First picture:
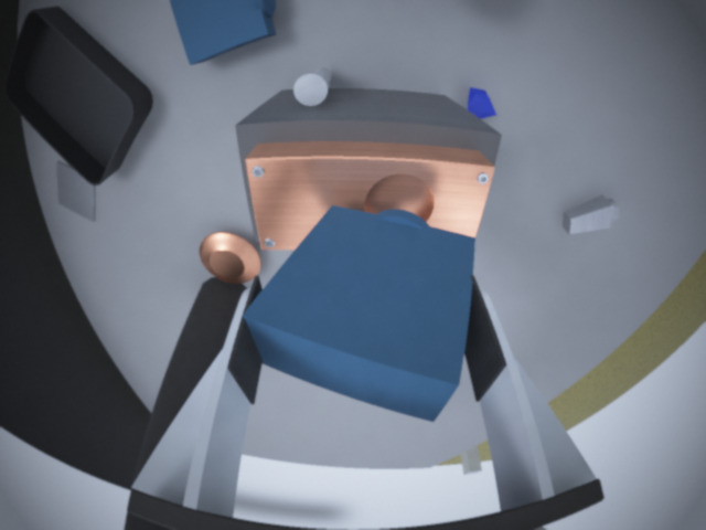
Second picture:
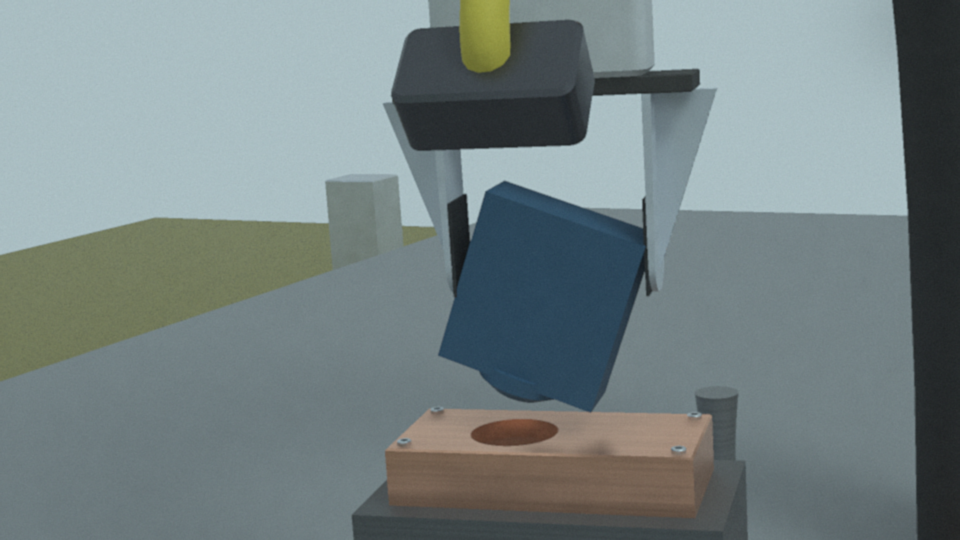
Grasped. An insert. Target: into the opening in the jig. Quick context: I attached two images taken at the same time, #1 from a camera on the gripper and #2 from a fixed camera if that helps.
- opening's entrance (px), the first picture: (399, 206)
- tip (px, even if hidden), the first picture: (402, 236)
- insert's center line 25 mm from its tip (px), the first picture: (386, 273)
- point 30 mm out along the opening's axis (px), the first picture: (409, 247)
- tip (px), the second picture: (517, 391)
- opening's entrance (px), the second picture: (514, 432)
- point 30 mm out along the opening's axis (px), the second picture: (509, 350)
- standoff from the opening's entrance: 13 mm
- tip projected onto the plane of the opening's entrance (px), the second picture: (519, 425)
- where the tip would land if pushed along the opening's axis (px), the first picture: (398, 220)
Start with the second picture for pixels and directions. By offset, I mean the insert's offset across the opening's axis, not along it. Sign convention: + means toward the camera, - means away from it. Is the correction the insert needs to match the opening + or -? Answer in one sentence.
The correction is +.
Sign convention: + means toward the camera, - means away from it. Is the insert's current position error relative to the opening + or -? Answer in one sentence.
The error is -.
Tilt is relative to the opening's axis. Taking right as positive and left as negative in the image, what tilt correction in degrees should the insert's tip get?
19.4°
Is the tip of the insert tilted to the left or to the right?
The tip is tilted to the left.
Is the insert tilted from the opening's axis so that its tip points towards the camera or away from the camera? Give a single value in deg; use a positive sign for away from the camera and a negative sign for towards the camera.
5.9
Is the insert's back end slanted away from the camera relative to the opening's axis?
no
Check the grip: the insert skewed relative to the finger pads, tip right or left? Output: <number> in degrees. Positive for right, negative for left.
-20.2
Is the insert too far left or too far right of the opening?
right
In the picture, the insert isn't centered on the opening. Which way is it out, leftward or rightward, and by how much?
Rightward, 2 mm
